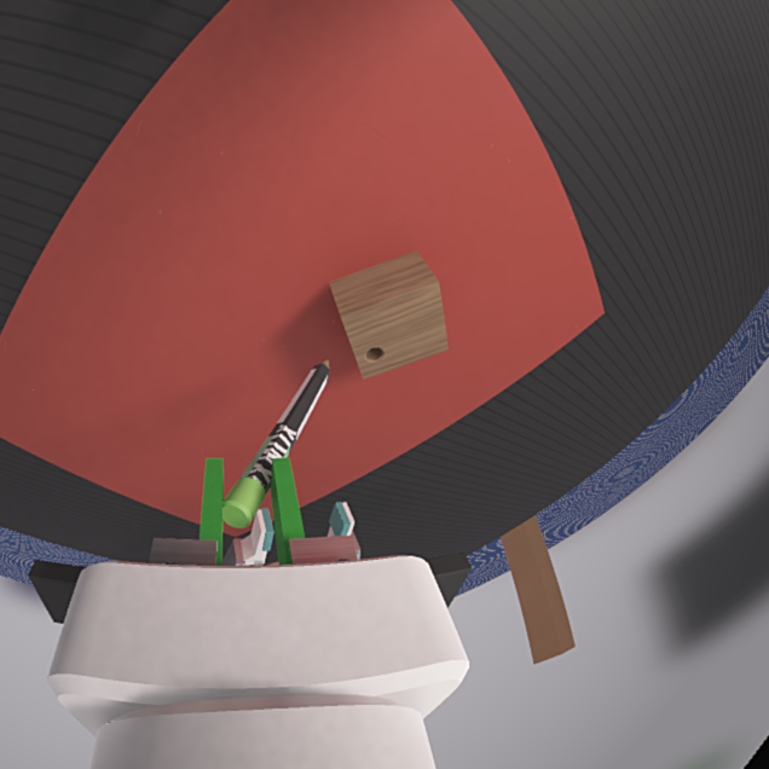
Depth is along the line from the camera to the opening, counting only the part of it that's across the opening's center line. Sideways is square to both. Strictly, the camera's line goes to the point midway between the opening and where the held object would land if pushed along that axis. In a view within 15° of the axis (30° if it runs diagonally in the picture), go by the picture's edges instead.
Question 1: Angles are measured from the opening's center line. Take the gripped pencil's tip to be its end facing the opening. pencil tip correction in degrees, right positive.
-12

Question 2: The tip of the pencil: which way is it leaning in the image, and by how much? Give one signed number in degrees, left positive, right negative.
-12°

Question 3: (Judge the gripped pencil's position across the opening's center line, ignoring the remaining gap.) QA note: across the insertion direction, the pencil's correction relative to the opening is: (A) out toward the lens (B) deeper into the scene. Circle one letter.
B

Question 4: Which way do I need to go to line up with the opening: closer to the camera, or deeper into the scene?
Deeper into the scene.

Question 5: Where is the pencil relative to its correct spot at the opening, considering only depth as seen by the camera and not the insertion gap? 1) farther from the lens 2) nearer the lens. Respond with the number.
2

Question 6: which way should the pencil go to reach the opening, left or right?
right

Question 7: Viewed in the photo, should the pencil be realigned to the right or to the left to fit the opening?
Right

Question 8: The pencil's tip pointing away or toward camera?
away
